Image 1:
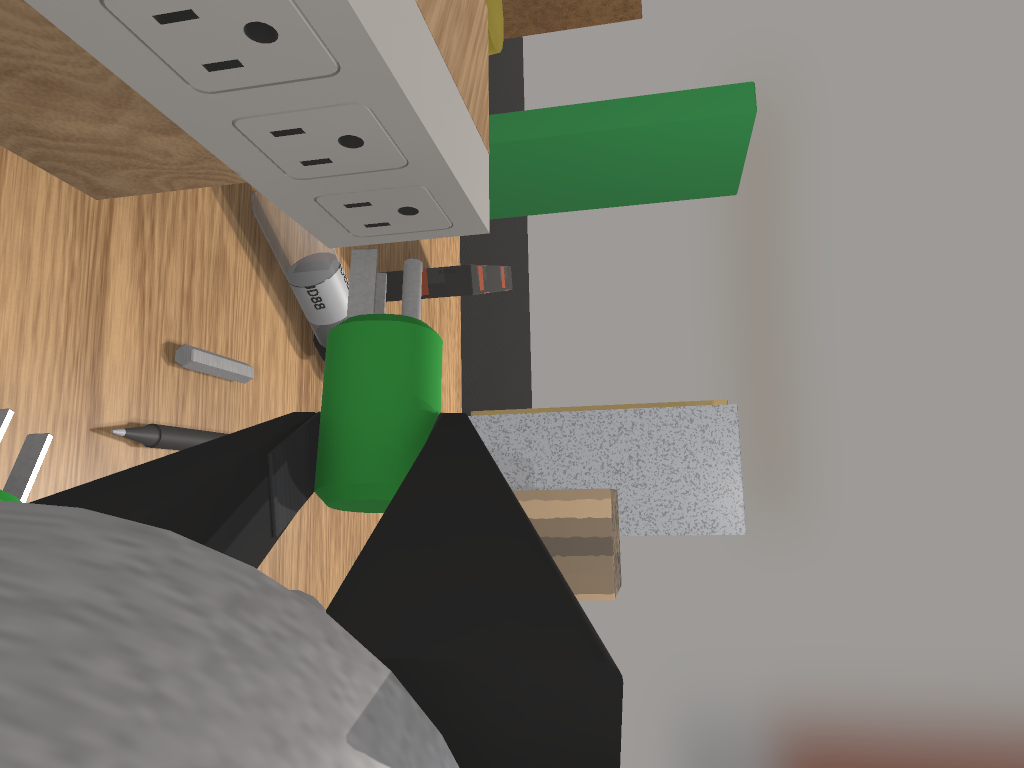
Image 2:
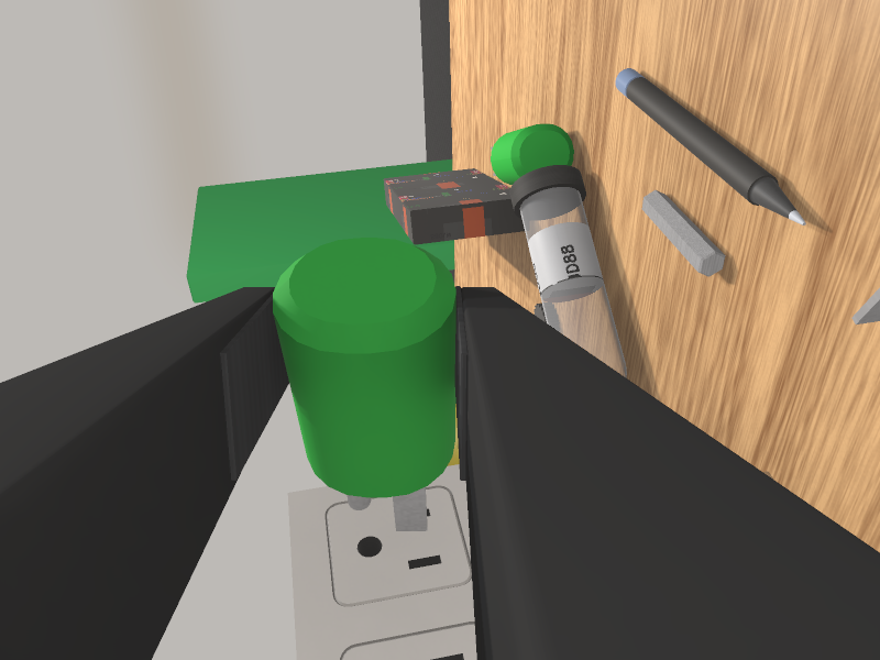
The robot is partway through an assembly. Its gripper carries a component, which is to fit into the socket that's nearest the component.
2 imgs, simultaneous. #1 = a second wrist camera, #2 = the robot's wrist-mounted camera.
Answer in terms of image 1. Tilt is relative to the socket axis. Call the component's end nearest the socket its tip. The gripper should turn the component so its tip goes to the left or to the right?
So the tip goes to the left.

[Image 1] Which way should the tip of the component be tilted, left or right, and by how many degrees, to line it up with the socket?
Left, 2 degrees

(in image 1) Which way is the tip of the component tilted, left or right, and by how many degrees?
Right, 2 degrees

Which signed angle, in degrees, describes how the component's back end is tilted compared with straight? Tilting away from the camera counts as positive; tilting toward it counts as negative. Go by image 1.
-7°

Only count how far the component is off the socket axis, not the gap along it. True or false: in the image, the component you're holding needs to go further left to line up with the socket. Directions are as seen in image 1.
True

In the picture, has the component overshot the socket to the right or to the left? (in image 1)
It has overshot to the right.

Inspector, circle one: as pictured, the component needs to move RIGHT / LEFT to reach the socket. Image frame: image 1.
Left

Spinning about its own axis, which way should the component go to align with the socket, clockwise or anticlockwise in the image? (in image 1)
It should go anticlockwise.

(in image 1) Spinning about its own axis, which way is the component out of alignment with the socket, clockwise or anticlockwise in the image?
It's out clockwise.

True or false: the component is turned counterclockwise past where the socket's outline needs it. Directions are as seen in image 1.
False
